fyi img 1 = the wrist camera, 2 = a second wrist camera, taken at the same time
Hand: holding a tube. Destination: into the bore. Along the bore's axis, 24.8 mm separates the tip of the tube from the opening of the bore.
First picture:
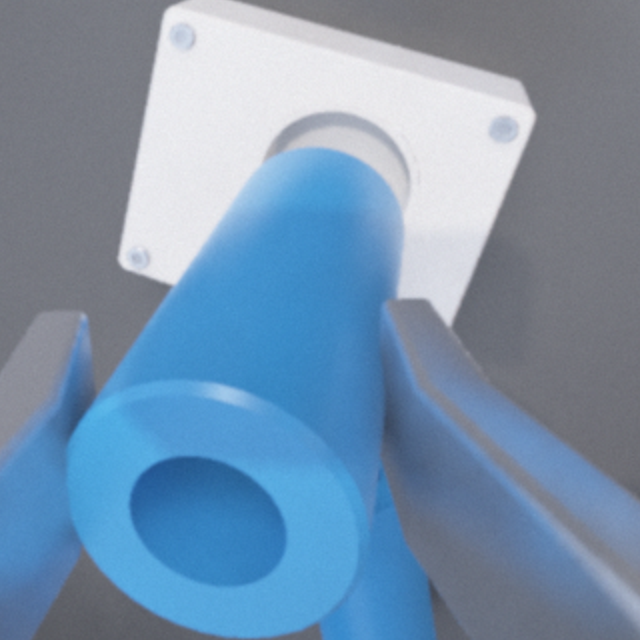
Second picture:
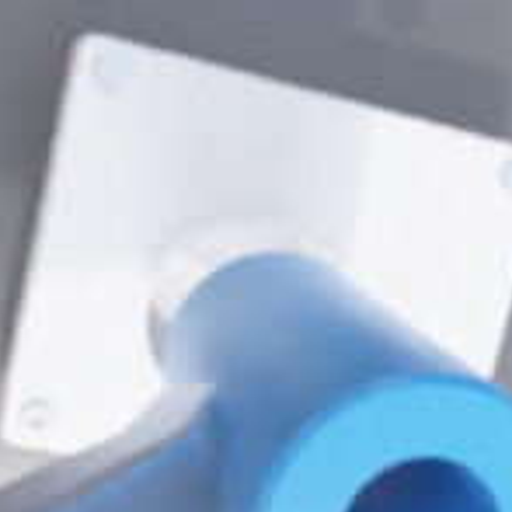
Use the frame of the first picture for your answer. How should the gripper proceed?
It's lined up and straight, so slide it straight in.
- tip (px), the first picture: x=317, y=228
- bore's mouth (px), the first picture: x=333, y=184
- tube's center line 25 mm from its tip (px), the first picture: x=294, y=289
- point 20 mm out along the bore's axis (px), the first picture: x=321, y=219
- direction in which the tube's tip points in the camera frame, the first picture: [0.24, -0.34, 0.91]
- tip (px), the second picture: x=273, y=359
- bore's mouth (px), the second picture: x=246, y=325
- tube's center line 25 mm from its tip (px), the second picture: x=308, y=402
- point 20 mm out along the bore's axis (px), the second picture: x=267, y=351
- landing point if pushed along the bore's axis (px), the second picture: x=246, y=326
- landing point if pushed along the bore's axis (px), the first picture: x=333, y=183
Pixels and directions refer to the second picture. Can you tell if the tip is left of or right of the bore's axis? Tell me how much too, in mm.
0 mm
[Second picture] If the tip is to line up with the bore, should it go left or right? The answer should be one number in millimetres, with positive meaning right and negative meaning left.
0
